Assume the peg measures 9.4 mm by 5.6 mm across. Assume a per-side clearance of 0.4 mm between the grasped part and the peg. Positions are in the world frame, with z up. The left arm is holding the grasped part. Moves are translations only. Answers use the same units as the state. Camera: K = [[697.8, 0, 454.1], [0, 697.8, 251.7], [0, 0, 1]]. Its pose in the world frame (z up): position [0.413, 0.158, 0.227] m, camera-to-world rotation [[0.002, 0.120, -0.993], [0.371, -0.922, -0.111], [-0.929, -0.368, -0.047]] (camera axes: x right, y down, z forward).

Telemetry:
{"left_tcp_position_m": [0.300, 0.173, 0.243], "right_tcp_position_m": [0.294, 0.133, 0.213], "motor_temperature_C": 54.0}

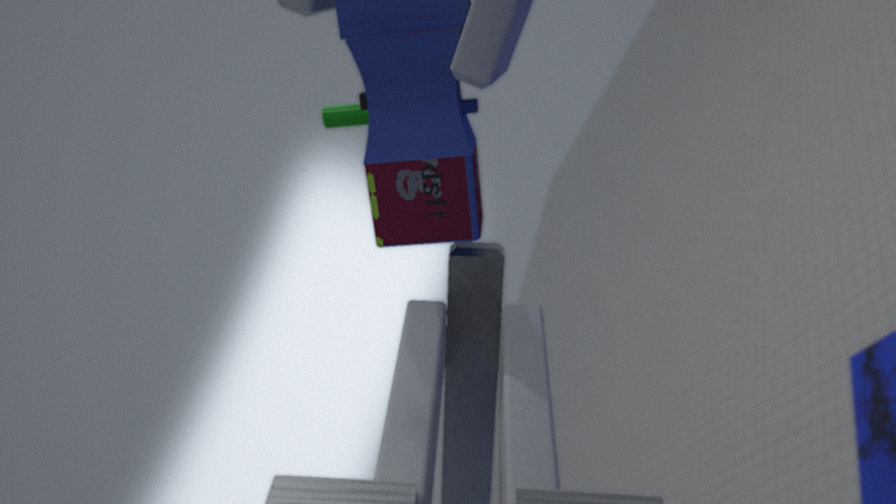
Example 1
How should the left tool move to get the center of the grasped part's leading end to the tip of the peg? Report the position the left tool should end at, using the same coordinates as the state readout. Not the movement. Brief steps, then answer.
Now at [0.300, 0.173, 0.243]
Move by [0.001, 0.001, -0.008]
x: 0.300 + 0.001 = 0.301
y: 0.173 + 0.001 = 0.174
z: 0.243 - 0.008 = 0.235
Final answer: [0.301, 0.174, 0.235]
